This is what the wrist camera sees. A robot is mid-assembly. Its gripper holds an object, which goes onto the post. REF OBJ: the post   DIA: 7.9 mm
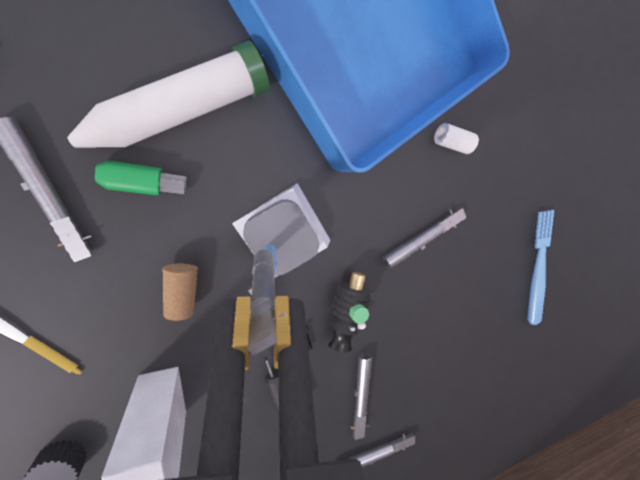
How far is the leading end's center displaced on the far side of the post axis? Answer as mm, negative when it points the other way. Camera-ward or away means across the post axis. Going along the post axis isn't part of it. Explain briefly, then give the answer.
Leading end at (264, 258), post at (270, 267)
Gap along the axis ≈ 3.9 mm
Pushed straight on, it lands at (264, 256)
Its miss has a component of 10.8 px toward the camera
Scale that way ≈ 1.48 px/mm
Offset = 10.8 / 1.48 = 7.3 mm
Answer: -7.3
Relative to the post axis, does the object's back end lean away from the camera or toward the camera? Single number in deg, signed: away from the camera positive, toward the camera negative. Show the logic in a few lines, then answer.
If it were straight, the object would be seen about 21° from end-on
It's seen about 21° from end-on
Its back end leans 21 - 21 = 0°
Answer: 0
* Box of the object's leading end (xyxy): [254, 249, 274, 267]
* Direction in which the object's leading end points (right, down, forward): [-0.16, -0.30, 0.94]
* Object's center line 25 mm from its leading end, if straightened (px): (263, 275)
